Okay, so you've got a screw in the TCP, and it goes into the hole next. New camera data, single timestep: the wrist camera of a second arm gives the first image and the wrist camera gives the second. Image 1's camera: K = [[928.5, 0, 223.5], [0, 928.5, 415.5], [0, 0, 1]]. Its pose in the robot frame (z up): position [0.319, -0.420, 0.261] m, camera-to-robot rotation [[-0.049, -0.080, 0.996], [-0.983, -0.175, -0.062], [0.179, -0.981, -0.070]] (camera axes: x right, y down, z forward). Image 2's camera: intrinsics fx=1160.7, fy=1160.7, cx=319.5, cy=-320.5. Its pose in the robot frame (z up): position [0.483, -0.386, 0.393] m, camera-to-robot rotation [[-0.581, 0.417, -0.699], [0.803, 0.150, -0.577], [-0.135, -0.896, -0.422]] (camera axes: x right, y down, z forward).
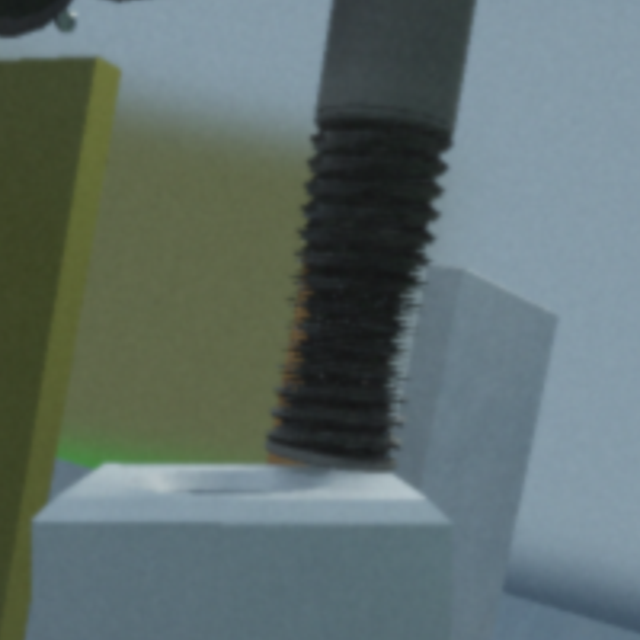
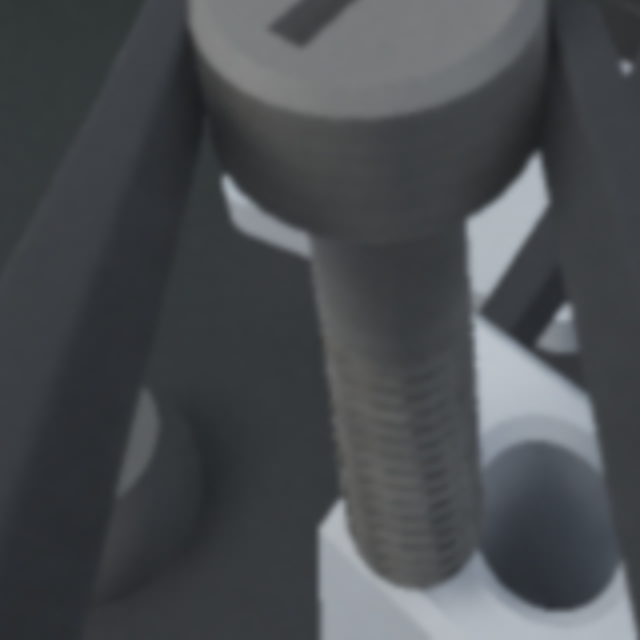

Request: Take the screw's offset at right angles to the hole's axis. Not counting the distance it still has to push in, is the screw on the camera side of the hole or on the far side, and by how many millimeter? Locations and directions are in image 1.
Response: On the far side, 10.8 mm.
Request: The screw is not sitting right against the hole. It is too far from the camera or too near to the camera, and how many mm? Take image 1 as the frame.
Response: Too far from the camera, by 10.8 mm.
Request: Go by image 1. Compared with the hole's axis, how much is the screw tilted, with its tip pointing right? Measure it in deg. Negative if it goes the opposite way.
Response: -8
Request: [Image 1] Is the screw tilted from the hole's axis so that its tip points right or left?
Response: left
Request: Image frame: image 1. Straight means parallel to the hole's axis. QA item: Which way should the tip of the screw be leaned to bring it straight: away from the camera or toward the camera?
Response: The tip should be leaned 2° toward the camera.
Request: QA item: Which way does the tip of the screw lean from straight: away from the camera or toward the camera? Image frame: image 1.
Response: The tip leans 2° away from the camera.
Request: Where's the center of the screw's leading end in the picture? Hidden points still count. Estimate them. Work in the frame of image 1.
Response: (329, 459)
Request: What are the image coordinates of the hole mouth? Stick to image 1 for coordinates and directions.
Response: (228, 480)
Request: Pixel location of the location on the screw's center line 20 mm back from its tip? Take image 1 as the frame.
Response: (357, 285)
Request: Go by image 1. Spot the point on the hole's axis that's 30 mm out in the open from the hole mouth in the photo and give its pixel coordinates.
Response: (229, 188)
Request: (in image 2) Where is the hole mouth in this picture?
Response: (548, 513)
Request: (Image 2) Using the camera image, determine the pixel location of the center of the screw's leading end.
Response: (415, 516)
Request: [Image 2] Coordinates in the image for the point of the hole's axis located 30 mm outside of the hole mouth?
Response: (576, 377)
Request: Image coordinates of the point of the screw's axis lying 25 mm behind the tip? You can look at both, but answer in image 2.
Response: (401, 373)
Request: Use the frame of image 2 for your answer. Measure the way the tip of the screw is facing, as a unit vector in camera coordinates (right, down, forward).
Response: [0.09, 0.90, 0.42]
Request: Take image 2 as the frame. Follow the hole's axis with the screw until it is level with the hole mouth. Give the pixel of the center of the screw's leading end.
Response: (414, 521)
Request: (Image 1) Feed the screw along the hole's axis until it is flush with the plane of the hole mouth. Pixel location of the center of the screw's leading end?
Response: (329, 470)
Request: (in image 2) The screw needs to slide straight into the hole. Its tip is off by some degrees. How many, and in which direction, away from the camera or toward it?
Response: 6 degrees, toward the camera.
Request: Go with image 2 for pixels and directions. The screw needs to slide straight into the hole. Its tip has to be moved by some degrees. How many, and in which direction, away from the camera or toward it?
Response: 6 degrees, away from the camera.
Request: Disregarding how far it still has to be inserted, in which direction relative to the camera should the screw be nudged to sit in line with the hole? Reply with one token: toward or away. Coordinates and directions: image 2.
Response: away
